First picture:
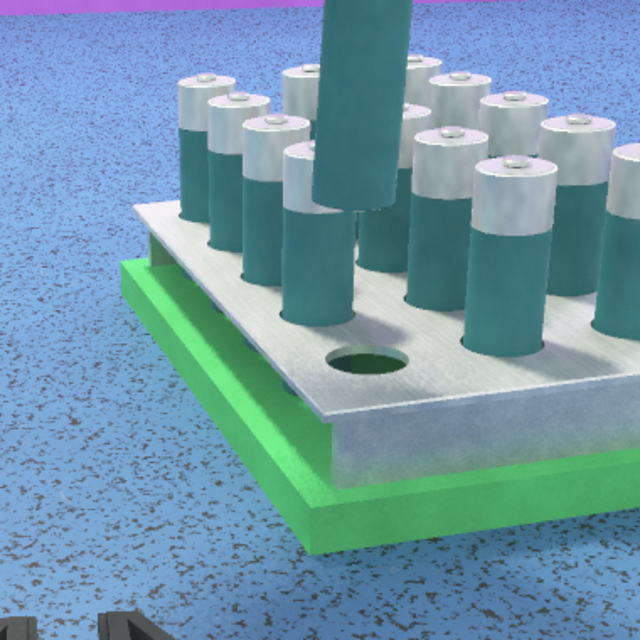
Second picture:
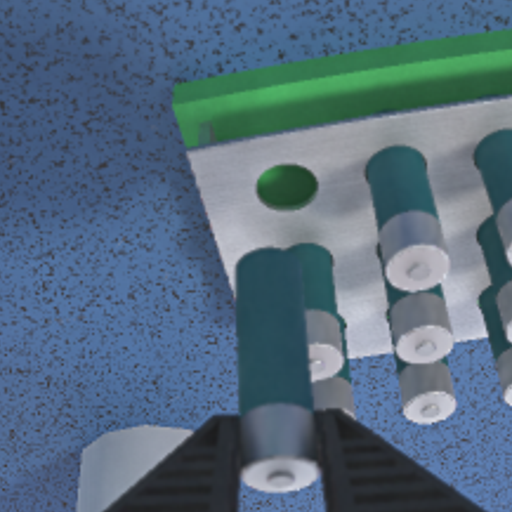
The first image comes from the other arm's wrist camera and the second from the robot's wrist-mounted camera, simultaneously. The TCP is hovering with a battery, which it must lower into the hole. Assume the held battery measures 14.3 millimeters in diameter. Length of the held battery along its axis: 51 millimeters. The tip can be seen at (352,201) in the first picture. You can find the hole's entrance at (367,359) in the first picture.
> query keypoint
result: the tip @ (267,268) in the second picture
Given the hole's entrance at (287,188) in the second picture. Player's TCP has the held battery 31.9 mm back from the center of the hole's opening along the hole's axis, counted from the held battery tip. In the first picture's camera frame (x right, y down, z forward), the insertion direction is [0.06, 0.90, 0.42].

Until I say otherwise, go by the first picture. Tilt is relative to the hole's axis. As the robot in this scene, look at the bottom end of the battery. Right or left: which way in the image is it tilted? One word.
left

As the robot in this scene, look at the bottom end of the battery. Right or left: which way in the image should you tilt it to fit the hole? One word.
right

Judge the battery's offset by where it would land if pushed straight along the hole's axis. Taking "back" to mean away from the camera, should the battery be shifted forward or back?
back

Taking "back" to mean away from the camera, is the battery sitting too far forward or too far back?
too far forward

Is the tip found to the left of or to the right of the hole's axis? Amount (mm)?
Left, 3.5 mm

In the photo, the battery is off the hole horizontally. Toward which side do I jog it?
The right side

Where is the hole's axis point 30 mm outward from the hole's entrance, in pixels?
(372,202)

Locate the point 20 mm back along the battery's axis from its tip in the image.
(361,83)

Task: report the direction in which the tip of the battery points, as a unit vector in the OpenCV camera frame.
[0.01, 0.91, 0.42]

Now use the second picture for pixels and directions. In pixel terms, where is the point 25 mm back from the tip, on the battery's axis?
(273,363)

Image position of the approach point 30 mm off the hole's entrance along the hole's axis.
(294,276)

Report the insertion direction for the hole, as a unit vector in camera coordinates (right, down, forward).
[-0.05, -0.75, 0.66]

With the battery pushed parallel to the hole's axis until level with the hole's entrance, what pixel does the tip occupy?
(262,174)

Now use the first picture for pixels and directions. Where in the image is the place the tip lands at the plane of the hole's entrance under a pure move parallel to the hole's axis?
(347,372)
